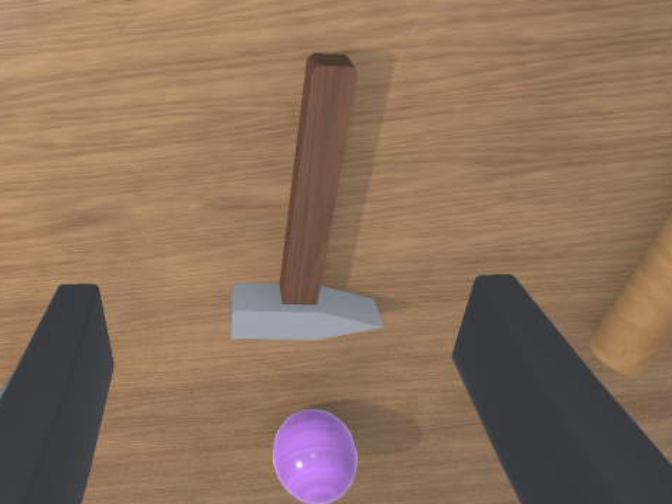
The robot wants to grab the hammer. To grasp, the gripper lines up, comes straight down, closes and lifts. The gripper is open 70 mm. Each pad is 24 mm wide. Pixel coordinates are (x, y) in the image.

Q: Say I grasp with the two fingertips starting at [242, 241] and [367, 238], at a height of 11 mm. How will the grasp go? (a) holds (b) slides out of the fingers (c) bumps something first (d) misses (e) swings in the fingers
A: a
